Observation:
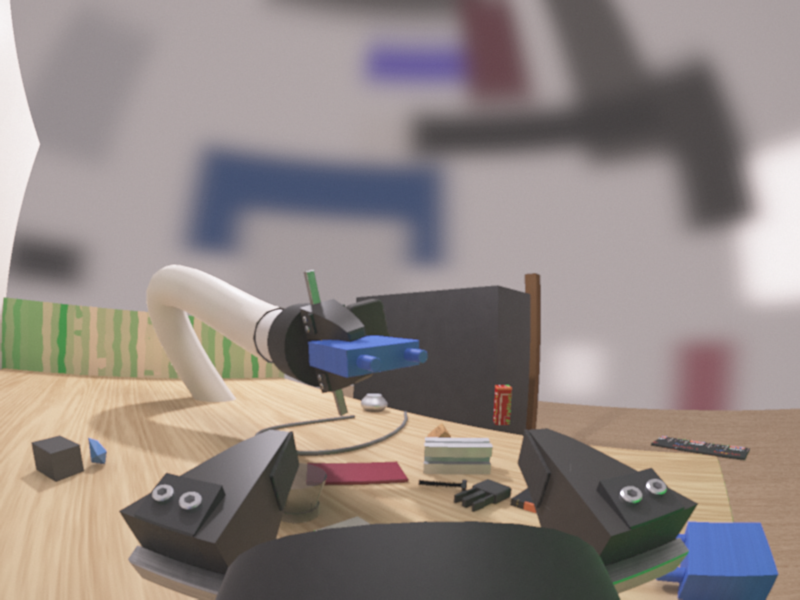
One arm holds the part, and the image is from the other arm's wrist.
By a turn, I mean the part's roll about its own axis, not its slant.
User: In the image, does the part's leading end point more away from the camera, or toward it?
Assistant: toward

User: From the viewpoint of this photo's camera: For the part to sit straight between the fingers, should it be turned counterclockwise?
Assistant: yes

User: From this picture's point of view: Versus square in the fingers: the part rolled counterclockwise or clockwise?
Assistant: clockwise
